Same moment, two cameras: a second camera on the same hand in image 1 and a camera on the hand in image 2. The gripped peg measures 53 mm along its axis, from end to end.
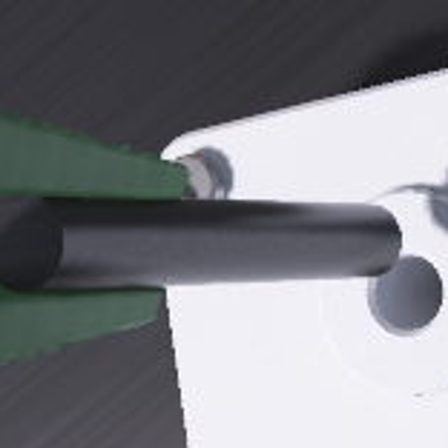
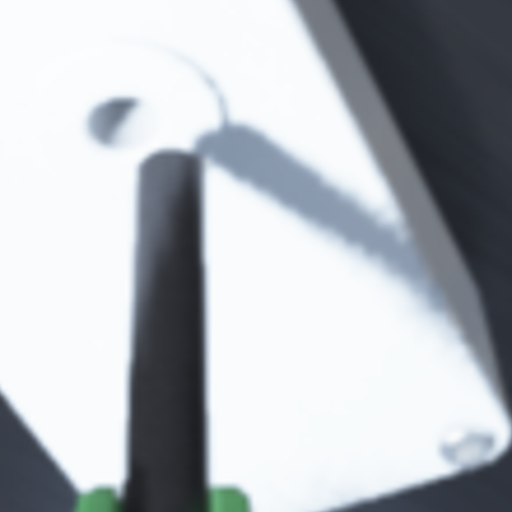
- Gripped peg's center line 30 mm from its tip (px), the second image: (167, 464)
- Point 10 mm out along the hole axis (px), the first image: (351, 291)
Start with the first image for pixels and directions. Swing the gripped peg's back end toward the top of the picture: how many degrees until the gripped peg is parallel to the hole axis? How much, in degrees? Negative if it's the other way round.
1.7
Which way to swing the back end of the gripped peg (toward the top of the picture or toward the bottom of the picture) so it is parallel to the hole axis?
Up
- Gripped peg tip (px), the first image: (367, 240)
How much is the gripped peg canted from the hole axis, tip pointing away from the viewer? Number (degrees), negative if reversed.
3.9
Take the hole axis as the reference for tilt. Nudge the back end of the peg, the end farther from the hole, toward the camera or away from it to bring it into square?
Away from it
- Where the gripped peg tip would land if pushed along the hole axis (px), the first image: (408, 243)
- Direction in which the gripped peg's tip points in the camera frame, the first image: [0.37, 0.00, 0.93]
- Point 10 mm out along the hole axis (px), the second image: (122, 199)
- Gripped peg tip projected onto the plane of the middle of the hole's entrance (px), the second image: (170, 119)
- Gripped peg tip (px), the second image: (170, 172)
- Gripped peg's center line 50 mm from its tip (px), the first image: (48, 242)
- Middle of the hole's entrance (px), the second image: (124, 128)
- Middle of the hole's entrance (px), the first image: (406, 292)
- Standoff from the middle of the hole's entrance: 7 mm
